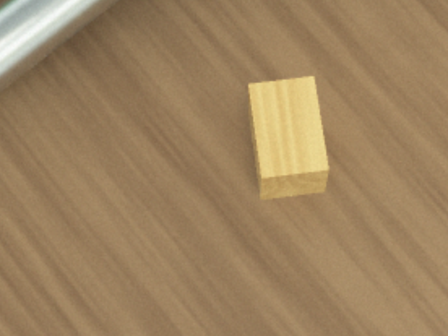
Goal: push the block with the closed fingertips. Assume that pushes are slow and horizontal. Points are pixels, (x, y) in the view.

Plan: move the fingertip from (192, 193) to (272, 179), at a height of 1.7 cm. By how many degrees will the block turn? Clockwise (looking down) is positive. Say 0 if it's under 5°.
-30
